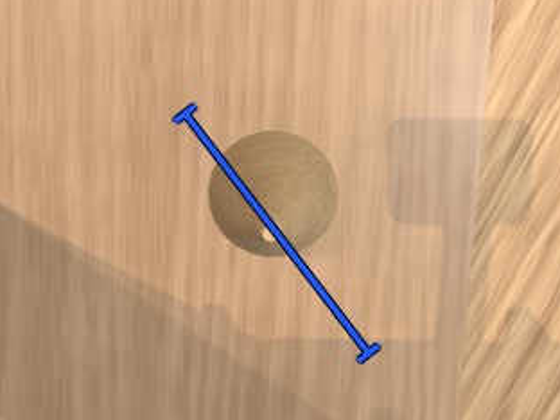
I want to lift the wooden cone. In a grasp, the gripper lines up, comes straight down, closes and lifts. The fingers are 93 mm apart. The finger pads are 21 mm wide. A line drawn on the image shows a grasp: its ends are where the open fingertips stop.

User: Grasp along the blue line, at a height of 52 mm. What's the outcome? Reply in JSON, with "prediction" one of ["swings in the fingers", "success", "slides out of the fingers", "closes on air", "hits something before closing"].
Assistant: {"prediction": "closes on air"}
